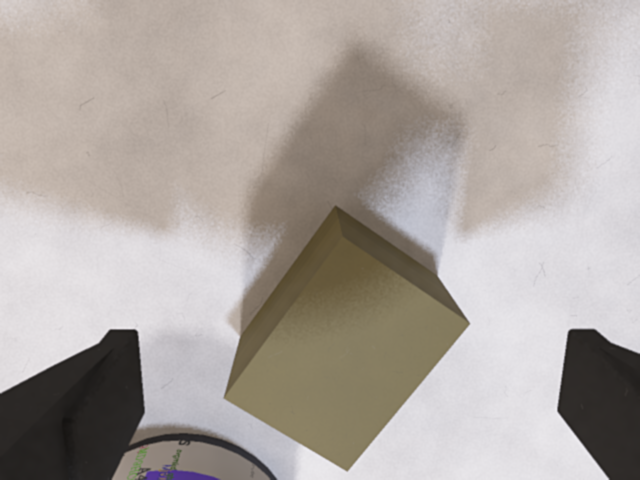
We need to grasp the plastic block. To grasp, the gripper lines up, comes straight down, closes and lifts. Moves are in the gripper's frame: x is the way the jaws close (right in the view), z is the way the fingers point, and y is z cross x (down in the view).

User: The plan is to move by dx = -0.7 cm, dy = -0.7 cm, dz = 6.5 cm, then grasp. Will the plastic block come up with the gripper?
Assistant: No.

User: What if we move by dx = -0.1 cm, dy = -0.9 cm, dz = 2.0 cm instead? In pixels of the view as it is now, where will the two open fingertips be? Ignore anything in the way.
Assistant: (160, 298) and (525, 298)

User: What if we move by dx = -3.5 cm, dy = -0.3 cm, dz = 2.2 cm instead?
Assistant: (24, 316) and (385, 316)

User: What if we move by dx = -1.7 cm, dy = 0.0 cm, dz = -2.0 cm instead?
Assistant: (11, 428) and (515, 426)
